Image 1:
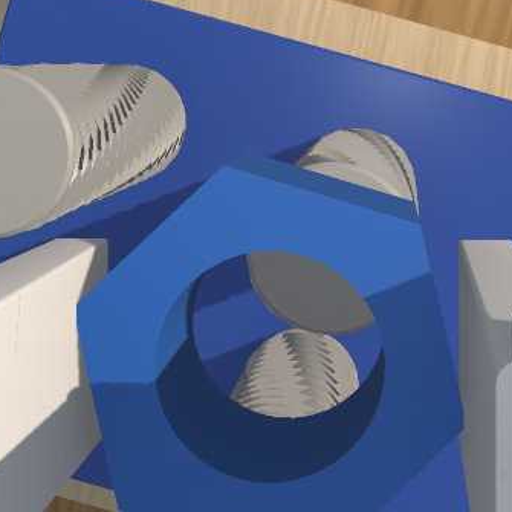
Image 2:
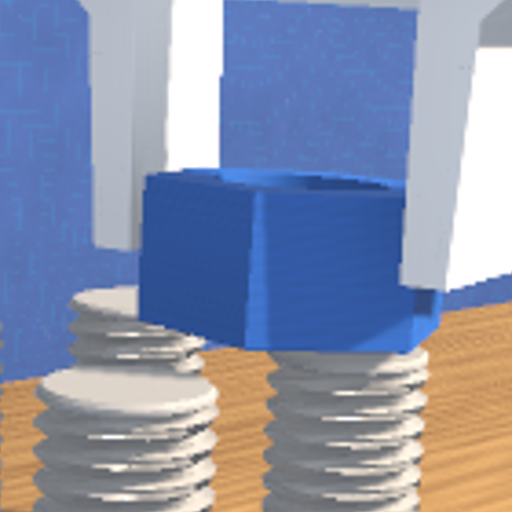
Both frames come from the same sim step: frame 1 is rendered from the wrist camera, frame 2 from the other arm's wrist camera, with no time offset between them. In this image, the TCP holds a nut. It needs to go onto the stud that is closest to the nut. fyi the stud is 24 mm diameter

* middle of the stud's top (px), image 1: (332, 249)
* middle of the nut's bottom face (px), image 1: (289, 320)
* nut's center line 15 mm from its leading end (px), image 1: (275, 352)
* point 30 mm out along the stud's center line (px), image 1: (310, 305)
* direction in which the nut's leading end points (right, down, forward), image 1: [-0.01, 0.03, 1.00]
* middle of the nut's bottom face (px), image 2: (290, 325)
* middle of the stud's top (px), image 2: (348, 347)
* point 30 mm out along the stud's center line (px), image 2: (360, 140)
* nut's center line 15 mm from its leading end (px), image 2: (298, 220)
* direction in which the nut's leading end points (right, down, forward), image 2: [-0.06, 0.98, 0.18]
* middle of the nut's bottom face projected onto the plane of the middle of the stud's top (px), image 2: (289, 351)
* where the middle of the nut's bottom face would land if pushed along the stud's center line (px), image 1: (292, 312)
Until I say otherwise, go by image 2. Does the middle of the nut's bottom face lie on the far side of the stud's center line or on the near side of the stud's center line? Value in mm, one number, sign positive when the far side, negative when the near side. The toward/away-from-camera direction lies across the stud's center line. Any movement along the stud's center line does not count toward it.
-5.1
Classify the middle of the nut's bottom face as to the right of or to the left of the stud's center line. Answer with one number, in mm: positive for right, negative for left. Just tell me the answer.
-8.5
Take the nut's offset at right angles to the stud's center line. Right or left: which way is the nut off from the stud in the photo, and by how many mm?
Left, 8.5 mm
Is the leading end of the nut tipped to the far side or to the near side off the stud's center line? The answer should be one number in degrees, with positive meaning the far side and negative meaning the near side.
-1
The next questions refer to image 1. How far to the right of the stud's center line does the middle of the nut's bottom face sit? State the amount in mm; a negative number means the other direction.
-5.2
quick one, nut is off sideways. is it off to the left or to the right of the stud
to the left
